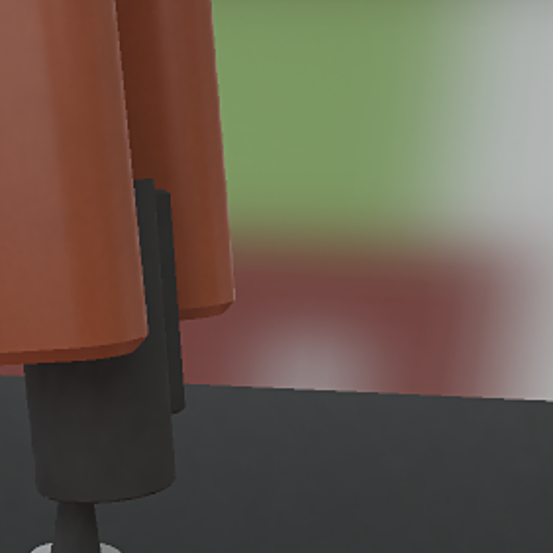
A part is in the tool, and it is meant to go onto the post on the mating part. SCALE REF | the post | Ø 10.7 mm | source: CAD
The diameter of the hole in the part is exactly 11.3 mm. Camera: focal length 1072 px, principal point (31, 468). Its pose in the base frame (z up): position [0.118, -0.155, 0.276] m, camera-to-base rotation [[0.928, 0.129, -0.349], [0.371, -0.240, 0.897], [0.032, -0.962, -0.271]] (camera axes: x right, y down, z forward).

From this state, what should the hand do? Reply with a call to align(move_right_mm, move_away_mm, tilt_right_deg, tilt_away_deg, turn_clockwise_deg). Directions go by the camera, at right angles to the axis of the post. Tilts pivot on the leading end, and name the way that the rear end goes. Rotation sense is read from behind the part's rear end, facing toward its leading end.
align(-3.0, 1.0, 5, -2, 0)
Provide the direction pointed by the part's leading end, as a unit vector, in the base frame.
[0.14, 0.02, -0.99]
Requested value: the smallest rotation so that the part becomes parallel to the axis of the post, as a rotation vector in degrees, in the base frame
[0, 6, 0]
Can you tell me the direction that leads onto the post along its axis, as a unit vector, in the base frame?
[0.04, 0.02, -1.00]
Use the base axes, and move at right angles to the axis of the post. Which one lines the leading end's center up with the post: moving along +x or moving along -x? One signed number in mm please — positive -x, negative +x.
3
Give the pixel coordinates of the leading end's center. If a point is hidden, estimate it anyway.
(106, 484)
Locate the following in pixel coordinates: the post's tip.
(75, 489)
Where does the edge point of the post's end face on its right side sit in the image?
(91, 489)
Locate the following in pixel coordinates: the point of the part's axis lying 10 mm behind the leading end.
(97, 385)
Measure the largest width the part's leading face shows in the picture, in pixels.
139 px
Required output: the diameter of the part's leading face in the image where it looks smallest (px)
36 px
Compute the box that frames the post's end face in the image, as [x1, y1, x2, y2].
[59, 484, 91, 494]
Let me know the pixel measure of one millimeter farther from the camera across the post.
3.0
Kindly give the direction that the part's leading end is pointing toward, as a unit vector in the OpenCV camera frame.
[0.10, 0.97, 0.24]
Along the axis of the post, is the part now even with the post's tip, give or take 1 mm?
yes
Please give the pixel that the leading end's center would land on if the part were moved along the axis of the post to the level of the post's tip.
(106, 492)
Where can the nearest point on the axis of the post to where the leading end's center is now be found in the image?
(75, 481)
